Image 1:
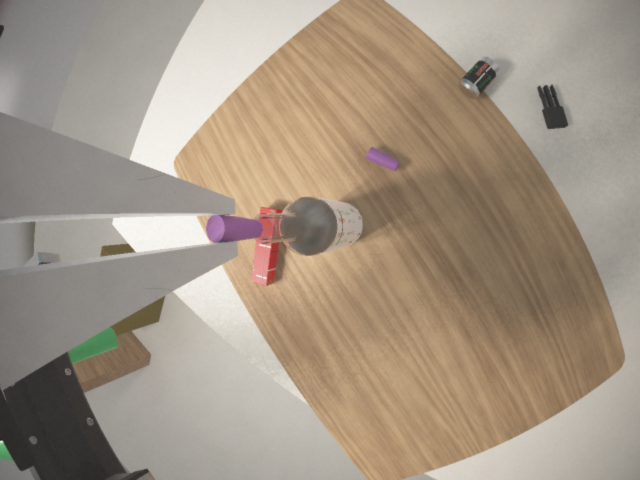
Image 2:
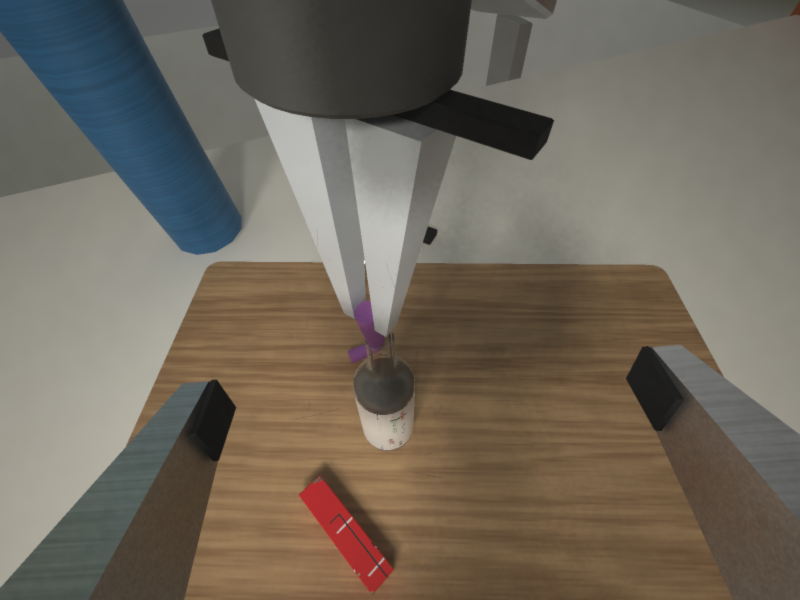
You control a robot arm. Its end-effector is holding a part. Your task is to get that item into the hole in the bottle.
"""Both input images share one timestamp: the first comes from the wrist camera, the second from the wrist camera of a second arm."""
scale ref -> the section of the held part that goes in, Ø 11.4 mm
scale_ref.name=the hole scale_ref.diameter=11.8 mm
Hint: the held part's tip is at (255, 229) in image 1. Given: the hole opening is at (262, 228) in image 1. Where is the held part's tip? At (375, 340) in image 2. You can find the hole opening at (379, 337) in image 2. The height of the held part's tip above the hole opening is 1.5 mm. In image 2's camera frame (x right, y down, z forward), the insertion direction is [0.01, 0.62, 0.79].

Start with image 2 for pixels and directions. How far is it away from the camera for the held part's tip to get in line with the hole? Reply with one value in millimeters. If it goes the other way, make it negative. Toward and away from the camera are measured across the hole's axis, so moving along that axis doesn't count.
2.5
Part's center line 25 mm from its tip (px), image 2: (367, 314)
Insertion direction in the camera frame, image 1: [0.37, -0.06, 0.93]

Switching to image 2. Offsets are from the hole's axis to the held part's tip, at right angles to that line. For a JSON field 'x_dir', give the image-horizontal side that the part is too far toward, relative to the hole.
left

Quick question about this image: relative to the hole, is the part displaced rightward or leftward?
It's displaced leftward.
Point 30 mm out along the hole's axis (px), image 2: (376, 302)
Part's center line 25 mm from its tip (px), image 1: (219, 228)

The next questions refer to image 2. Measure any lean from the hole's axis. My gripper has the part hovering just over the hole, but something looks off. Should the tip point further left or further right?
Further left.

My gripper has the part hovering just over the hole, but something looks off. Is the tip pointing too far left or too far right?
Too far right.
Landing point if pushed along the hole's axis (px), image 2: (376, 341)
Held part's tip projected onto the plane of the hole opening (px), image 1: (257, 228)
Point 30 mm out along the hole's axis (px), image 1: (223, 230)
